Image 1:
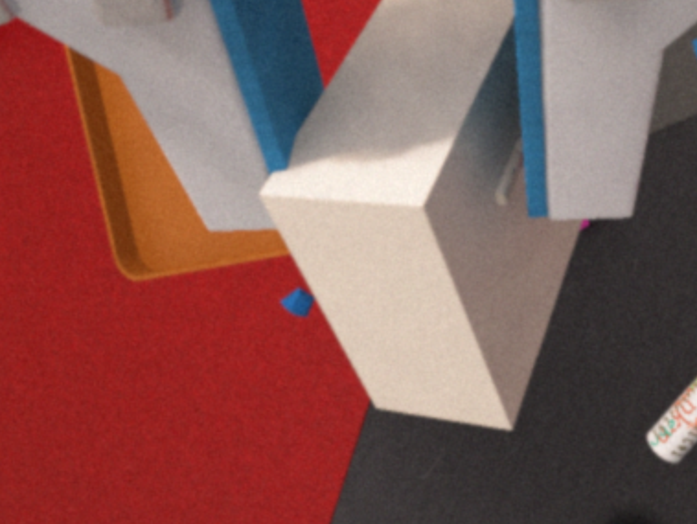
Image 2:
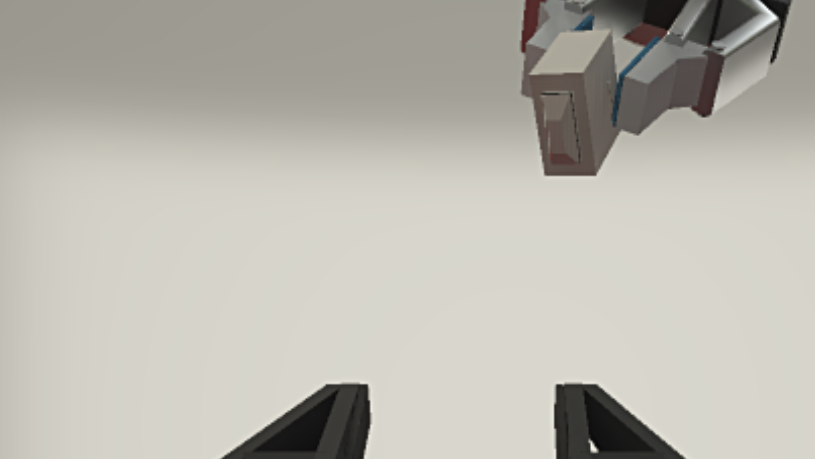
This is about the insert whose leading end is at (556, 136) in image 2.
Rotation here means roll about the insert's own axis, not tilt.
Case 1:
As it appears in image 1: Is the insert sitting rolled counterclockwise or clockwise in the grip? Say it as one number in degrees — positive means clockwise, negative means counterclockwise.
+17
